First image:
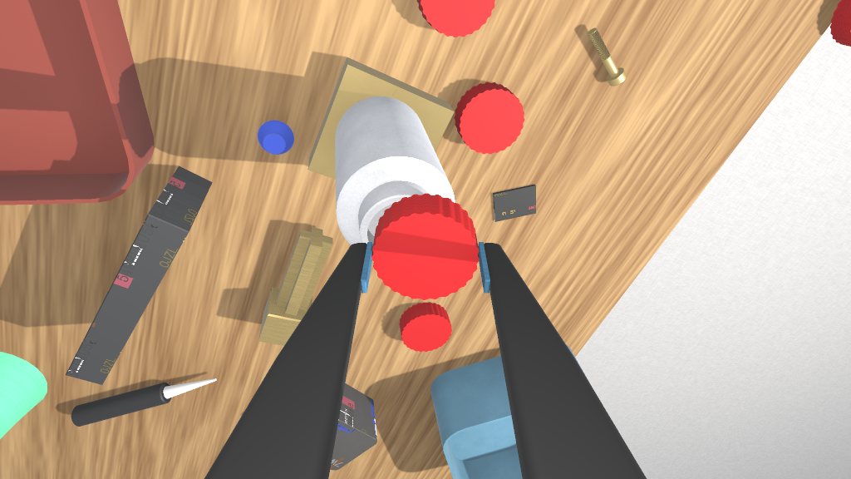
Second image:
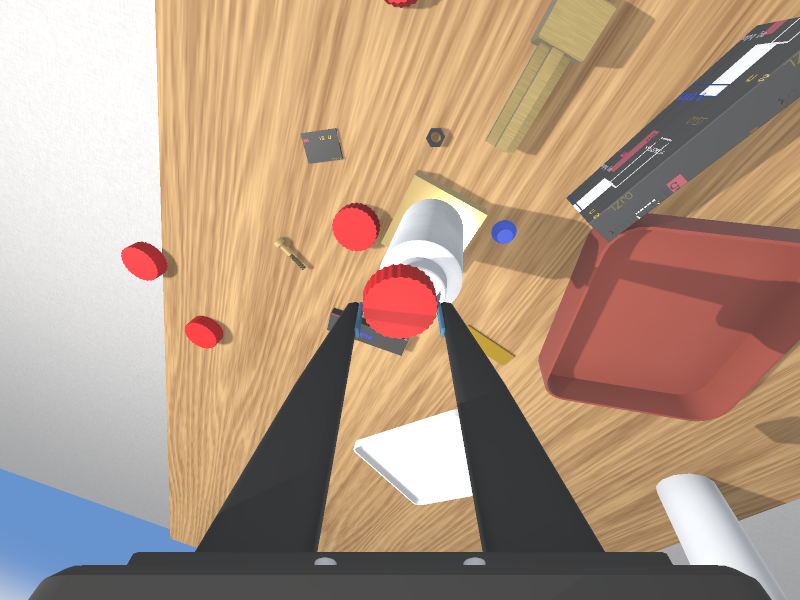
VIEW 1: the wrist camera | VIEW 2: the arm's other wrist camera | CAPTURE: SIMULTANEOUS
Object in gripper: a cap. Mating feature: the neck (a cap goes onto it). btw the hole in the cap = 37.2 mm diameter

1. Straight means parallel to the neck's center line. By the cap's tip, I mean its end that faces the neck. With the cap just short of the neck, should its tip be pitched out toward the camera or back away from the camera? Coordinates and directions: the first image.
Out toward the camera
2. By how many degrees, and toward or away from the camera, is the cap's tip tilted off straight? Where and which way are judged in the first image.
2 degrees, away from the camera.
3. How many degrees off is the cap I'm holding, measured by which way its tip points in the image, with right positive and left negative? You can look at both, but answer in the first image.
9°
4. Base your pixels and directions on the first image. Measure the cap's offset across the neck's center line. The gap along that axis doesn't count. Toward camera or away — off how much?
2.6 mm away from the camera.
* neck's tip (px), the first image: [401, 232]
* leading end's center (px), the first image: [425, 238]
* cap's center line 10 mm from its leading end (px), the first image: [425, 251]
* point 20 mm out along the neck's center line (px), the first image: [407, 259]
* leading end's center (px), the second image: [399, 295]
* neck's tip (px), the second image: [416, 293]
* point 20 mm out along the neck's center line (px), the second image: [412, 312]
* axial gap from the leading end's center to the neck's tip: 4.8 mm
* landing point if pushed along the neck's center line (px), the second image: [401, 291]
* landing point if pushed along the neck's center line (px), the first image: [423, 231]
